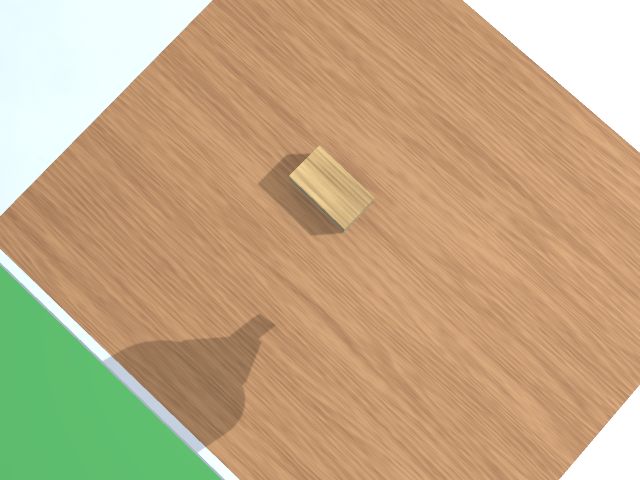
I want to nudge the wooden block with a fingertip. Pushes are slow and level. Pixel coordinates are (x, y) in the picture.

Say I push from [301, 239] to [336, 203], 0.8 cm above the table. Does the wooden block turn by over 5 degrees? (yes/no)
yes
